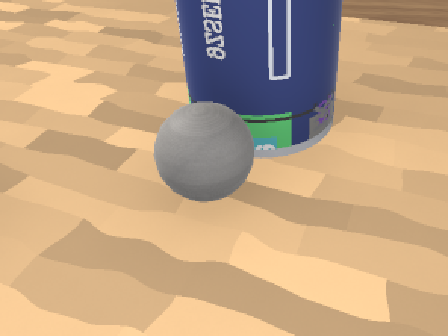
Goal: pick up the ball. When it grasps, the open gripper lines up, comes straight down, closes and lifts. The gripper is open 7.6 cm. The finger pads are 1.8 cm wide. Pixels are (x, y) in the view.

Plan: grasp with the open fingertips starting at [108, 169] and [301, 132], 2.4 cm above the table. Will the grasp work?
Yes.
